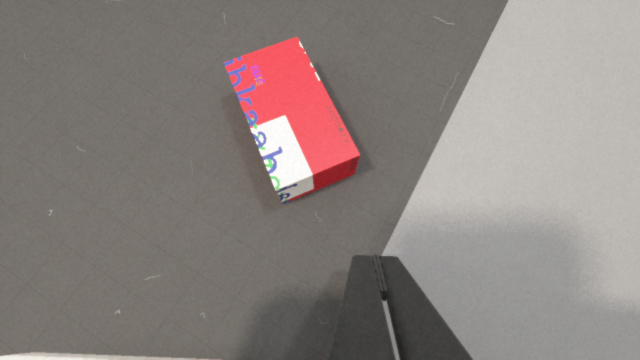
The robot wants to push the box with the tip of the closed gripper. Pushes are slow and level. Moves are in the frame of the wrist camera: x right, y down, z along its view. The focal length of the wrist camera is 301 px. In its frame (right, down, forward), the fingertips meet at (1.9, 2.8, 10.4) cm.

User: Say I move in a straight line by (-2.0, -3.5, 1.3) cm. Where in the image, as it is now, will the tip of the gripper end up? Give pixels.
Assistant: (316, 160)

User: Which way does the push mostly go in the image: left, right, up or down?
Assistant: up

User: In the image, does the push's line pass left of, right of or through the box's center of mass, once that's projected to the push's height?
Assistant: Through it

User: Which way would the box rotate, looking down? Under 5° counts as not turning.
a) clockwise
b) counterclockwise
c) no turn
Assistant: c
